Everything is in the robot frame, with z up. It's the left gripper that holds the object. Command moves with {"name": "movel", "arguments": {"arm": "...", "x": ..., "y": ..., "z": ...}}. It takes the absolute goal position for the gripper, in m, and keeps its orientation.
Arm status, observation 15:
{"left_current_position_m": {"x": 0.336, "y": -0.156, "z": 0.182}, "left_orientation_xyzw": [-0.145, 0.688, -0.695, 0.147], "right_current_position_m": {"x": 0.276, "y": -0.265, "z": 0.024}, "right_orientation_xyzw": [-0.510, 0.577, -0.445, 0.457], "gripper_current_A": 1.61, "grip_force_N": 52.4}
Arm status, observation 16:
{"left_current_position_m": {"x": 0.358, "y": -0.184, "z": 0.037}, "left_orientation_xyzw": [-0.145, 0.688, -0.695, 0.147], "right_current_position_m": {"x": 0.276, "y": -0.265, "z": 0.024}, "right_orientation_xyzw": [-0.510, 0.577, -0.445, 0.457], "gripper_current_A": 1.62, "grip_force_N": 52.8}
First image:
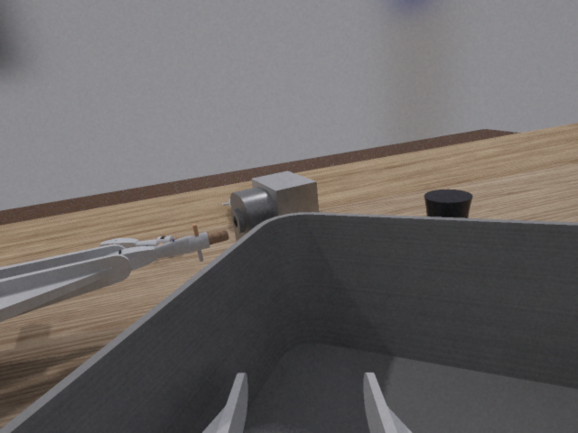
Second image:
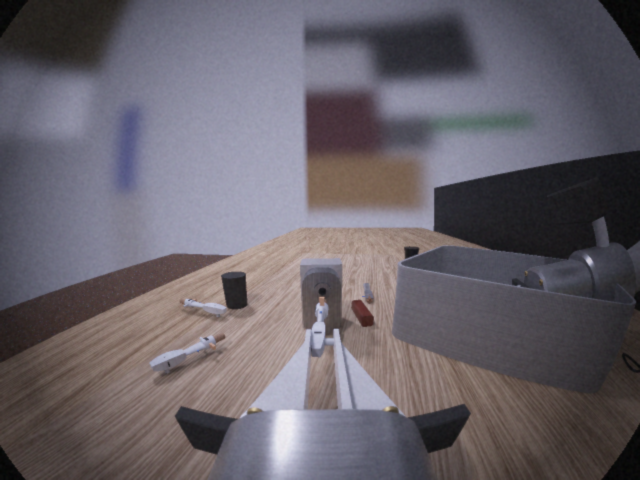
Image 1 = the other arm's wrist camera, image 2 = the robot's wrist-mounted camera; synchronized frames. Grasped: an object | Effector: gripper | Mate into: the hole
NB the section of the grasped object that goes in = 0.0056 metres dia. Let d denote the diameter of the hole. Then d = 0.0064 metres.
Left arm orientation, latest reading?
[-0.145, 0.688, -0.695, 0.147]
